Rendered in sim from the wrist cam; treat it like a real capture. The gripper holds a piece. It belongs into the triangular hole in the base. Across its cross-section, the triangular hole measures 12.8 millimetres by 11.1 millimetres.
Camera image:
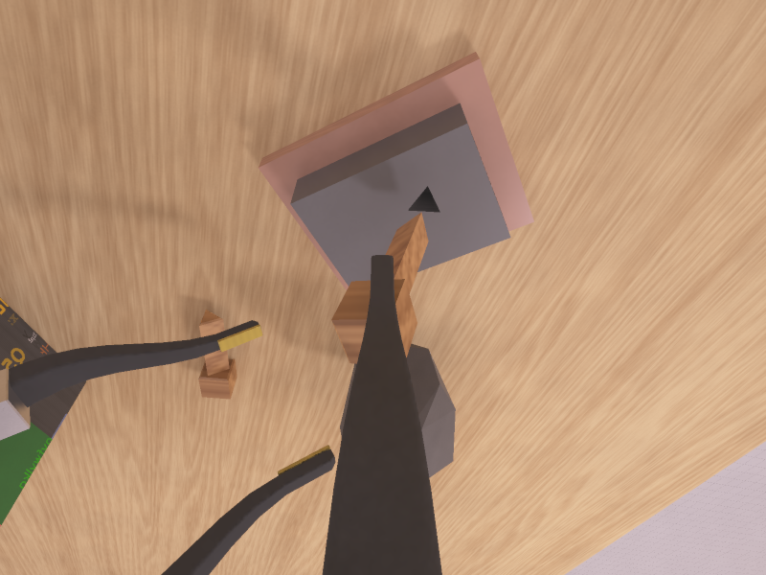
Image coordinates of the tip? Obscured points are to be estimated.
(416, 226)
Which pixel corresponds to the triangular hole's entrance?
(425, 203)
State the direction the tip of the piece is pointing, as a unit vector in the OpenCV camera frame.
[0.27, -0.61, 0.74]
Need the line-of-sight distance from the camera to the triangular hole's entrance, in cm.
18.2 cm
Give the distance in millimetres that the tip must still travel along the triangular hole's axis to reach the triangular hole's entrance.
12.9 mm
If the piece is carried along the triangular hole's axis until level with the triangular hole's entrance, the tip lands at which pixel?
(414, 207)
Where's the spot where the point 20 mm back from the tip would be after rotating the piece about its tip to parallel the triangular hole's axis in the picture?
(419, 260)
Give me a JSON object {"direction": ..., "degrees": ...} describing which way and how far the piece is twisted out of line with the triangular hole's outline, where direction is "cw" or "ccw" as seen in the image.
{"direction": "cw", "degrees": 11}
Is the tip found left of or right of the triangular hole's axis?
left
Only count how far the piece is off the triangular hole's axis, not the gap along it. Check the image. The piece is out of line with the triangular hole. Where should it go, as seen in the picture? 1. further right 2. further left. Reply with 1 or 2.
1
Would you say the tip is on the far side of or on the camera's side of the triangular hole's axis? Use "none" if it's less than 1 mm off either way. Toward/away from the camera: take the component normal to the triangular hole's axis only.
far side
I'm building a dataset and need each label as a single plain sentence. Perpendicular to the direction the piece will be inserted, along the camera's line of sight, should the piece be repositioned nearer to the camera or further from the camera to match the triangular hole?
It should be repositioned nearer to the camera.
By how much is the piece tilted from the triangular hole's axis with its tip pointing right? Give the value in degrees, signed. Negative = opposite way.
15
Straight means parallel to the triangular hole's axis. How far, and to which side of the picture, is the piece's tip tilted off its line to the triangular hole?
15° to the right
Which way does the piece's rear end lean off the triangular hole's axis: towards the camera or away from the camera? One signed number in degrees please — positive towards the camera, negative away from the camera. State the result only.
3
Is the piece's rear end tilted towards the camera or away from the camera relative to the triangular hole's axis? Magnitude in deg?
3° towards
